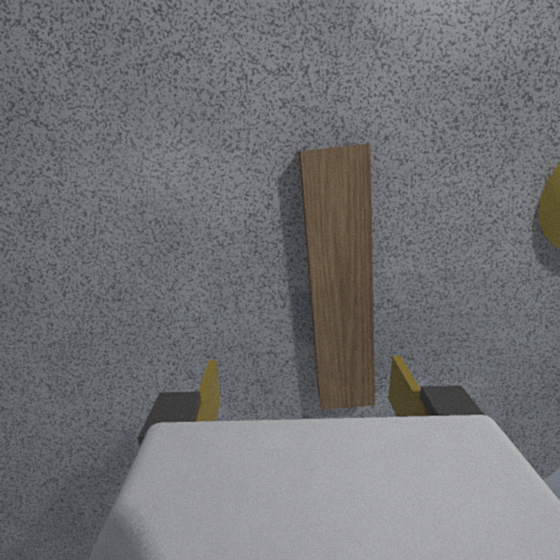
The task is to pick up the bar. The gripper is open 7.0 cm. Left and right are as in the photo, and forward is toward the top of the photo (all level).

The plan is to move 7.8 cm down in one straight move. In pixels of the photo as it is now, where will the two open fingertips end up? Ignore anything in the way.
(237, 304) and (351, 301)

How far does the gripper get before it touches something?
About 6.9 cm
